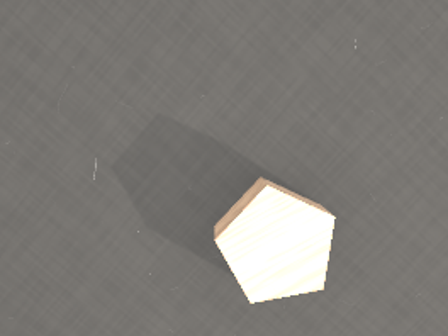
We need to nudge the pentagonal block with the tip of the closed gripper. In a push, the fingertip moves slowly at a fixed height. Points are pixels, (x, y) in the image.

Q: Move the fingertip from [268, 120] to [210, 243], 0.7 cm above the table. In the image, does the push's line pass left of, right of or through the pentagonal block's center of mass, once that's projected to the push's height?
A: Left of it

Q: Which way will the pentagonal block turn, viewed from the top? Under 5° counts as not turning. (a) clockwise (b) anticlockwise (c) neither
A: b
